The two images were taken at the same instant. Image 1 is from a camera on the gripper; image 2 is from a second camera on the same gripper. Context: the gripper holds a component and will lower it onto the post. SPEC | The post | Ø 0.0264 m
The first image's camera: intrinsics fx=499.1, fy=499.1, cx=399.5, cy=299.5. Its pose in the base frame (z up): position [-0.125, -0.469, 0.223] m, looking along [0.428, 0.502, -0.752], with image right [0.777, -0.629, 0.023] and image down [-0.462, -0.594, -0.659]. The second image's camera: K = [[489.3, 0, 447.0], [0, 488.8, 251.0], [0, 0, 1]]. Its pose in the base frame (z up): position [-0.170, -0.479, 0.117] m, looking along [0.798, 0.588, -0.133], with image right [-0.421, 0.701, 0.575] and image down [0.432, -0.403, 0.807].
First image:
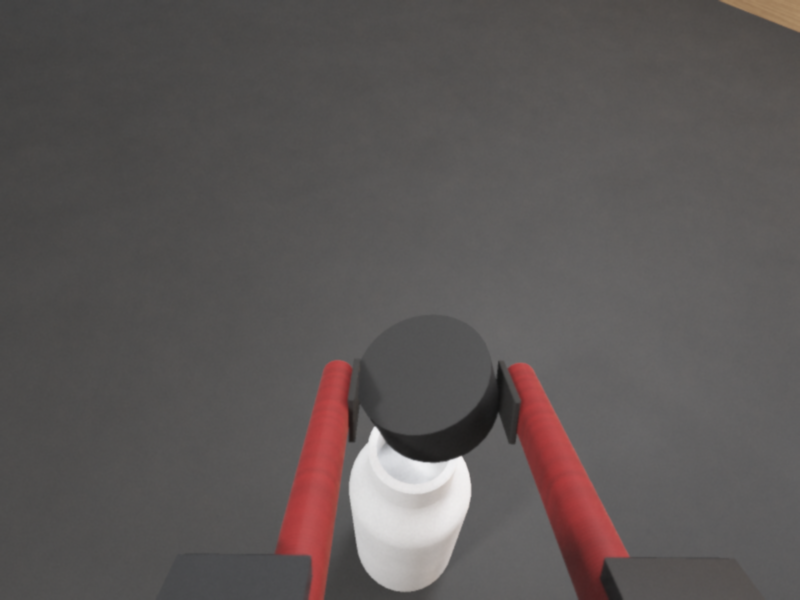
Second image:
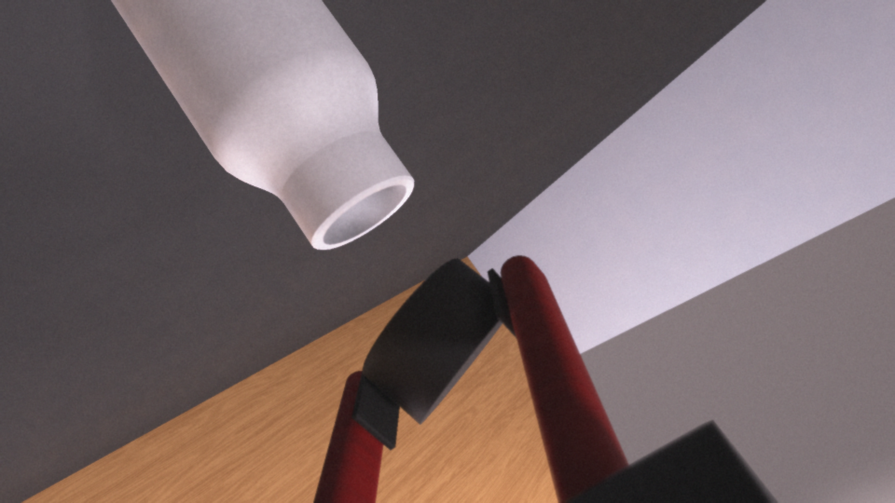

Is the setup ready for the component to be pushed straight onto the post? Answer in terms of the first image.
No. Swing the component's back end 17° to the right and 3° further from the camera, pivoting on its leading end. Shift the component 5 mm to the left and 2 mm nearer to the camera. Then guide it straight on.
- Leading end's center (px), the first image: (436, 402)
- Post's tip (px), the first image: (413, 447)
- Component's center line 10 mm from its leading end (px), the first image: (427, 382)
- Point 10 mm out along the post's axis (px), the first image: (415, 431)
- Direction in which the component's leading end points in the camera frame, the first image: [0.27, 0.63, 0.73]
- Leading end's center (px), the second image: (412, 316)
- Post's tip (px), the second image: (366, 215)
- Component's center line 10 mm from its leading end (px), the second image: (448, 345)
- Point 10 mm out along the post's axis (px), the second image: (391, 252)
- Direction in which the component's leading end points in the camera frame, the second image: [-0.77, -0.60, 0.21]
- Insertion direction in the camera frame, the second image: [-0.58, -0.81, 0.13]
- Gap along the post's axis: 24 mm
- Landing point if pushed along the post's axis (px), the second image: (352, 228)
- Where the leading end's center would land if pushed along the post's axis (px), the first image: (429, 443)
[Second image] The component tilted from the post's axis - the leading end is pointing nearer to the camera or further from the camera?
Further
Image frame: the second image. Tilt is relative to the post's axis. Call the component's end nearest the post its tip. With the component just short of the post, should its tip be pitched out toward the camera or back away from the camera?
Out toward the camera
